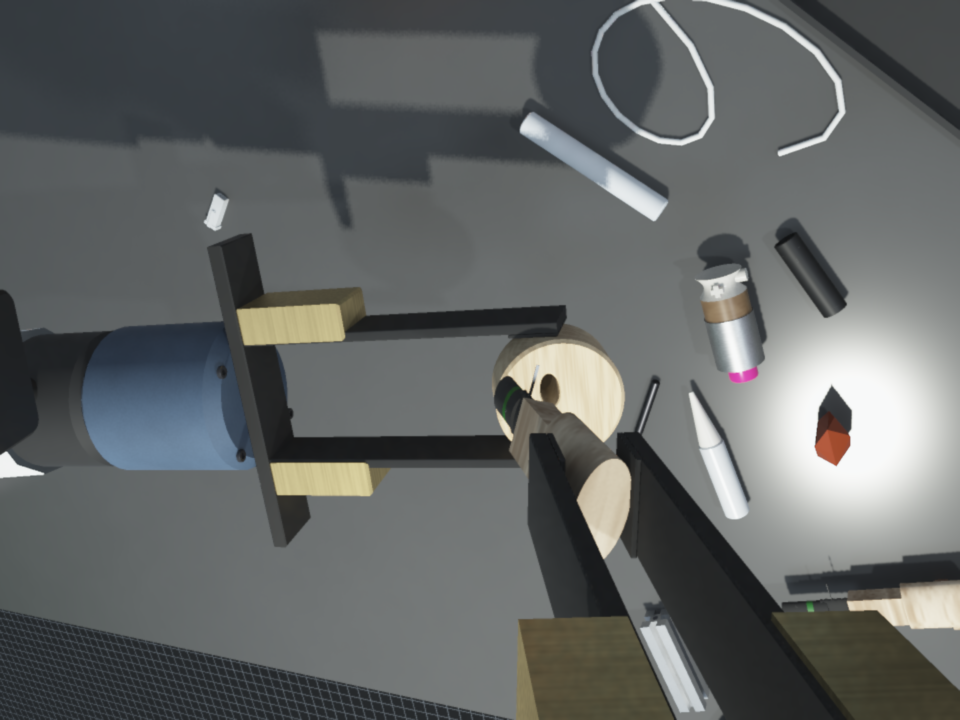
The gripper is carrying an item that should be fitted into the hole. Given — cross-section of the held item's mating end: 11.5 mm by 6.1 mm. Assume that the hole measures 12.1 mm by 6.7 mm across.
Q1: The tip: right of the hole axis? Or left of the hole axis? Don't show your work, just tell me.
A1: Left
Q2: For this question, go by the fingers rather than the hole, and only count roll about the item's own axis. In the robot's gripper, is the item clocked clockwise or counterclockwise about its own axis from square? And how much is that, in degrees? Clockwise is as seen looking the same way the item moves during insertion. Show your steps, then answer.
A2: Across its tip, its midline runs from [499, 409] to [508, 376]
Square in the fingers, that would run from [503, 409] to [504, 376]
So it's rolled about 14° clockwise
So: 14° clockwise
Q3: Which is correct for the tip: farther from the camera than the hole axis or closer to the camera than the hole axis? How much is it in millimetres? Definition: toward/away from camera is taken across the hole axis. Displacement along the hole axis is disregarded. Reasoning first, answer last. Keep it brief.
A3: Tip at [503, 393], hole at [550, 390]
Gap along the axis ≈ 27.2 mm
Pushed straight in, it lands at [497, 364]
Its miss has a component of 40.2 px closer to the camera
Scale that way ≈ 2.79 px/mm
Offset = 40.2 / 2.79 = 14.4 mm
So: 14.4 mm closer
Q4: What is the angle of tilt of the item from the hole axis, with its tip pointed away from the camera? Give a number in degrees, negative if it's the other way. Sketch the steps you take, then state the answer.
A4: Tip at [503, 393]
50 mm back along its center line: [549, 449]
If it were straight, that would be at [520, 463]
The difference has a component of 3.3 px closer to the camera
At about 3.69 px/mm, that's 3.3 / 3.69 = 0.9 mm
Its rear end leans asin(0.9 / 50) = 1° that way, so its tip points farther from the camera
So: +1
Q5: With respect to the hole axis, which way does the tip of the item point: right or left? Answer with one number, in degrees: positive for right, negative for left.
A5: -9
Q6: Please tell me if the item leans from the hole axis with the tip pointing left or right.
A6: Left
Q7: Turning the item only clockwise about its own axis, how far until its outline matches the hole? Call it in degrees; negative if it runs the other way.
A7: -22
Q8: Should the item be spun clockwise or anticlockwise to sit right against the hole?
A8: anticlockwise
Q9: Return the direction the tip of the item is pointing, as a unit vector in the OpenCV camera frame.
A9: [-0.19, -0.23, 0.95]
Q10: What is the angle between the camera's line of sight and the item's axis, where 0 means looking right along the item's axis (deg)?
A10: 21
